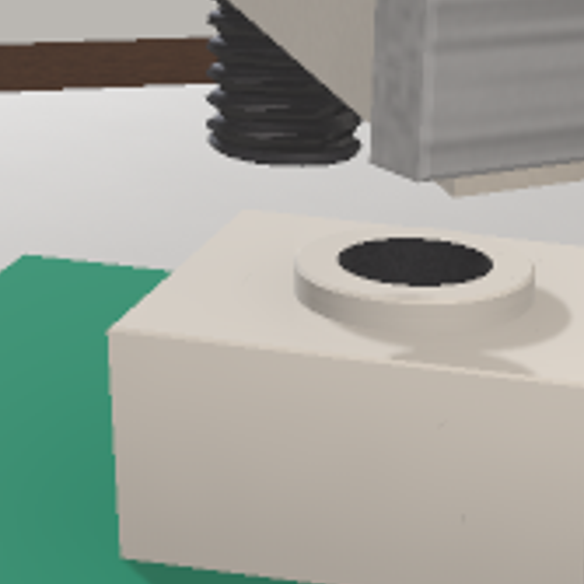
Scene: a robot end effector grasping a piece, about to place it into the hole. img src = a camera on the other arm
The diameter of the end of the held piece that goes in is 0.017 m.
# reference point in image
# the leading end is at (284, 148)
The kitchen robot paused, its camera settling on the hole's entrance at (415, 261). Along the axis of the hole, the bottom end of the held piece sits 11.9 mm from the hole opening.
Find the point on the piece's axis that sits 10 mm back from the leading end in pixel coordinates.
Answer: (285, 53)
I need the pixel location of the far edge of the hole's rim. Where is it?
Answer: (413, 237)
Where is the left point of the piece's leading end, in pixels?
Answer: (212, 144)
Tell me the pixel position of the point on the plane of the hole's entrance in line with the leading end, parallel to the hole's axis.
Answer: (285, 256)
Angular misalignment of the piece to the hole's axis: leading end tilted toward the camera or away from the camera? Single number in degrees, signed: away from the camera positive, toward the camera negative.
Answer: -1.2
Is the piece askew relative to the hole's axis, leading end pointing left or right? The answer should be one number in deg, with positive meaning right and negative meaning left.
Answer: -1.6
